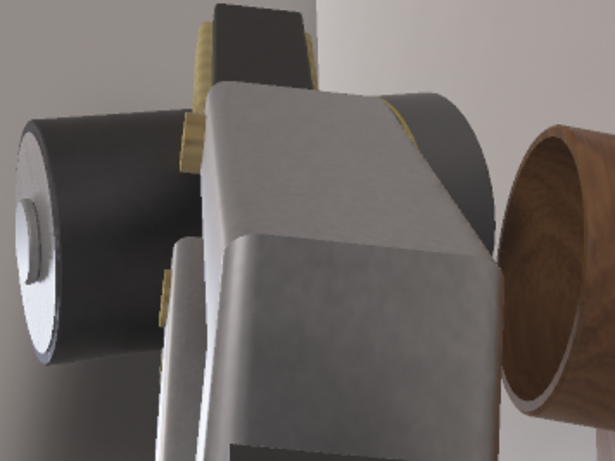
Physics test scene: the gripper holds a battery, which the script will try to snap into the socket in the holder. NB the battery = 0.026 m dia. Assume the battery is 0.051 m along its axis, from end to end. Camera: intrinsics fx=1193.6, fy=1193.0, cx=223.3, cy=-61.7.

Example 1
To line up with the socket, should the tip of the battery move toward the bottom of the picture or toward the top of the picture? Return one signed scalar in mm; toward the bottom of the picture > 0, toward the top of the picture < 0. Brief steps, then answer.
Tip at (439, 198), socket at (536, 264)
Gap along the axis ≈ 6.4 mm
Pushed straight in, it lands at (490, 207)
Its miss has a component of 48.2 px toward the top of the picture
Scale that way ≈ 8.94 px/mm
Offset = 48.2 / 8.94 = 5.4 mm
Final answer: 5.4

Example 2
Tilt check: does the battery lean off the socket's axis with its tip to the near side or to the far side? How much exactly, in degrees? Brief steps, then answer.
If it were straight, the battery would be seen about 77° from end-on
It's seen about 61° from end-on
Its rear end leans 77 - 61 = 16° to the near side, so its tip points to the far side
Final answer: 16° to the far side

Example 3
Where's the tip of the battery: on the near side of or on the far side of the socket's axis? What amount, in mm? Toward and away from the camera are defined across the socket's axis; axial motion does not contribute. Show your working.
Tip at (439, 198), socket at (536, 264)
Gap along the axis ≈ 6.4 mm
Pushed straight in, it lands at (490, 207)
Its miss has a component of 52.1 px to the far side
Scale that way ≈ 2.63 px/mm
Offset = 52.1 / 2.63 = 19.8 mm
Final answer: 19.8 mm to the far side

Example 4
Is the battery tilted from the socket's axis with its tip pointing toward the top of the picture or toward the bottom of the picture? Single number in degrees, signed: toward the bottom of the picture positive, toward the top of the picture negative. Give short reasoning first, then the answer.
Tip at (439, 198)
50 mm back along its center line: (33, 240)
If it were straight, that would be at (37, 126)
The difference has a component of 109.8 px toward the bottom of the picture
At about 8.9 px/mm, that's 109.8 / 8.9 = 12.3 mm
Its rear end leans asin(12.3 / 50) = 14° that way, so its tip points toward the top of the picture
Final answer: -14

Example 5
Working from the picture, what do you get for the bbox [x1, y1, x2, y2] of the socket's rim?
[496, 136, 584, 400]

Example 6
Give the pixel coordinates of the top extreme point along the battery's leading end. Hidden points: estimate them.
(431, 92)

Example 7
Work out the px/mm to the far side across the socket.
3.1

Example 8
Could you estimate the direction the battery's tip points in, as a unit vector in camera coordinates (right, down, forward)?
[0.94, -0.02, 0.33]

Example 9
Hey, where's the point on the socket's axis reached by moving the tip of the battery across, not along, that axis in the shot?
(477, 254)
